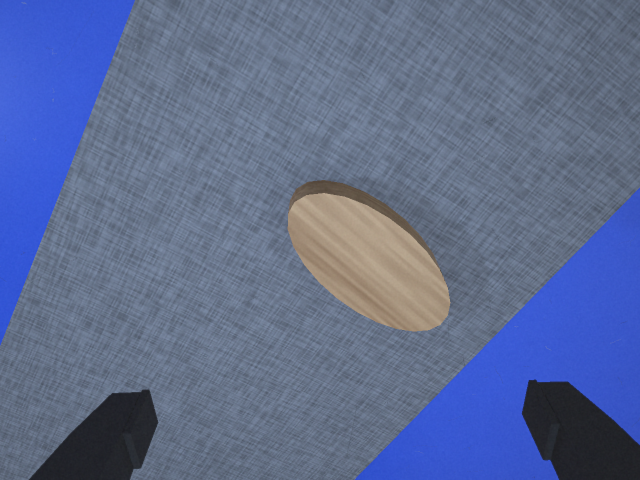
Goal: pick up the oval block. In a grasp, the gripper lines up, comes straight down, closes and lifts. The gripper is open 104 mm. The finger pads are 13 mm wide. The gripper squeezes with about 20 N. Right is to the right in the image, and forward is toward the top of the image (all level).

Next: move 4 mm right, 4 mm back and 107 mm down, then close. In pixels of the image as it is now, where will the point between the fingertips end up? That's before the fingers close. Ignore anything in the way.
[339, 239]

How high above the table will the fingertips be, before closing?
14 mm

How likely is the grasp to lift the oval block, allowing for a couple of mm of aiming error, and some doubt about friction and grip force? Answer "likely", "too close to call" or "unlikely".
too close to call
